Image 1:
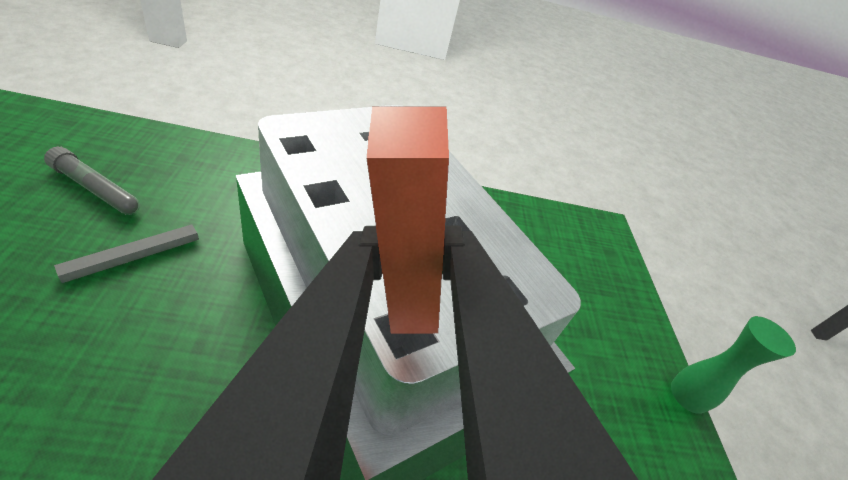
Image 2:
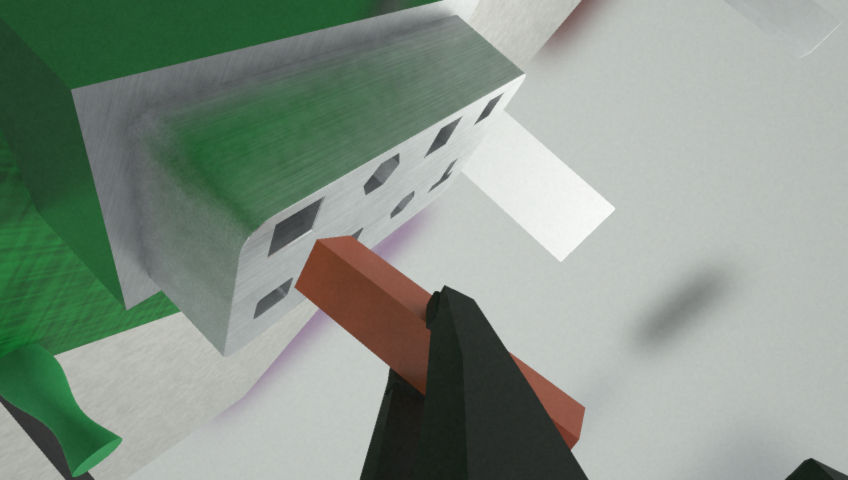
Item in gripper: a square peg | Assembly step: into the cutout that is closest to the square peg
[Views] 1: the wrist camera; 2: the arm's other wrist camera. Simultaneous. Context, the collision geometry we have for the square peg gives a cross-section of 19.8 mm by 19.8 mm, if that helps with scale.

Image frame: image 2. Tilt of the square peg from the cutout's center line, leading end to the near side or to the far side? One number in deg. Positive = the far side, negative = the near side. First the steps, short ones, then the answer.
If it were straight, the square peg would be seen about 76° from end-on
It's seen about 63° from end-on
Its rear end leans 76 - 63 = 13° to the near side, so its leading end points to the far side
Final answer: +13

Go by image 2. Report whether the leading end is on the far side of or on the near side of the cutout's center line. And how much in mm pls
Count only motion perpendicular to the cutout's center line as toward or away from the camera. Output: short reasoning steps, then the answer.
Image 2: leading end at (323, 260), cutout at (295, 227)
Image 1: leading end at (414, 312), cutout at (406, 330)
Let g be the gap along the axis, d the offset away from image 2's camera, and s the offset downward in image 2
s ≈ 1.3 mm
In image 2 it looks 14.9 mm out along the axis: 0.94 g + 0.33 d = 14.9
In image 1 it looks 8.3 mm out along the axis: 0.57 g + 0.79 d - 0.22 s = 8.3
Solving: g = 16.1 mm, d = -0.8 mm
Final answer: Near side, 0.8 mm

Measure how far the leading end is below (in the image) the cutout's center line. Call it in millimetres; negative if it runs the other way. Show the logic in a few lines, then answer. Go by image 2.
Leading end at (323, 260), cutout at (295, 227)
Gap along the axis ≈ 16.0 mm
Pushed straight in, it lands at (292, 229)
Its miss has a component of 3.5 px toward the bottom of the picture
Scale that way ≈ 2.79 px/mm
Offset = 3.5 / 2.79 = 1.3 mm
Final answer: +1.3

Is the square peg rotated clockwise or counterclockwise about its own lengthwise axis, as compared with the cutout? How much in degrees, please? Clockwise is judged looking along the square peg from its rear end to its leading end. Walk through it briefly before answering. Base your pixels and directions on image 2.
Across its leading end, its midline runs from (312, 282) to (334, 237)
Matched to the cutout, that would run from (322, 277) to (324, 241)
So it's rolled about 29° clockwise
Final answer: Clockwise, 29 degrees

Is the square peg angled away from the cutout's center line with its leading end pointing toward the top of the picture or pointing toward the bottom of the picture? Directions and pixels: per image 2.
Down

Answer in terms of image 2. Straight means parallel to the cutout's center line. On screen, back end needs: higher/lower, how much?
Lower, 6°
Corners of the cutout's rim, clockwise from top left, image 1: (374, 318), (415, 304), (438, 341), (396, 358)
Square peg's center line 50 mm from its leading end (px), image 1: (412, 243)
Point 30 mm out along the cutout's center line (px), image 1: (419, 289)
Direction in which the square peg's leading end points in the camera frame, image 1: [0.00, 0.60, 0.80]
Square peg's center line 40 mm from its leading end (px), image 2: (409, 327)
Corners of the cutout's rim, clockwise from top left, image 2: (276, 224), (324, 196), (311, 230), (267, 258)
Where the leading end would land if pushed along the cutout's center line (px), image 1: (408, 332)

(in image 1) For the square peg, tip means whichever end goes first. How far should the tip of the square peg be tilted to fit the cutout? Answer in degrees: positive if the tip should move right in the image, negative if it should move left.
-9°

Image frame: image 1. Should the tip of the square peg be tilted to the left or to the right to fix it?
The tip should be tilted to the left.
